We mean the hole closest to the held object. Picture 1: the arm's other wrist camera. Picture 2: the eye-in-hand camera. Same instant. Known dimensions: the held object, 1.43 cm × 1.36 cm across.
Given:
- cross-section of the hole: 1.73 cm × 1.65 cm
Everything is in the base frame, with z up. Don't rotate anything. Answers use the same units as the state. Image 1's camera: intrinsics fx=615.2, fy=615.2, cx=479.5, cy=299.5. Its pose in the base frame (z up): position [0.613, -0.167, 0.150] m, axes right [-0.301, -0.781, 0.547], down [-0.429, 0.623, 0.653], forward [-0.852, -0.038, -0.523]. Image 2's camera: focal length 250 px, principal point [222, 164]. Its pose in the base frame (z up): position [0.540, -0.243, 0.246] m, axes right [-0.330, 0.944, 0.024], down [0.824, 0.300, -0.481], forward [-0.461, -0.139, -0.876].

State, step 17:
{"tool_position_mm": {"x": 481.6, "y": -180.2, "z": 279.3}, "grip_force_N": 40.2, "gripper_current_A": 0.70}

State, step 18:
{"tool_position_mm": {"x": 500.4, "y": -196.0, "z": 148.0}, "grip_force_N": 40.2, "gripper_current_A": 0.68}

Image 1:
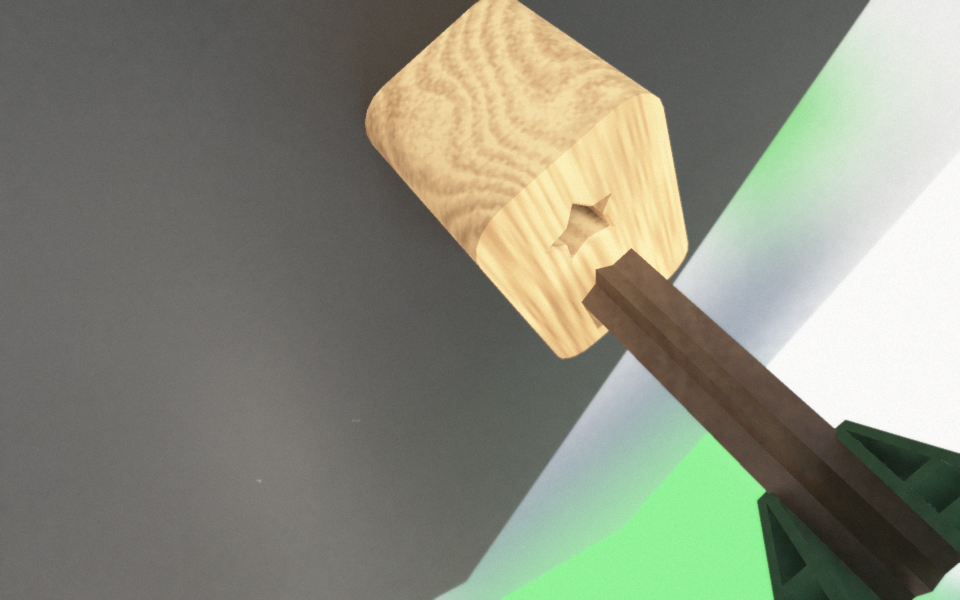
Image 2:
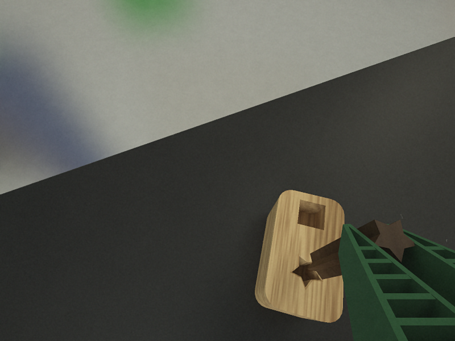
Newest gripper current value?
0.68 A
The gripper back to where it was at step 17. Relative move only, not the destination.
{"x": -18.8, "y": 15.8, "z": 131.3}
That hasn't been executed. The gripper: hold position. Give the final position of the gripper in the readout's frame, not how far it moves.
{"x": 500.4, "y": -196.0, "z": 148.0}
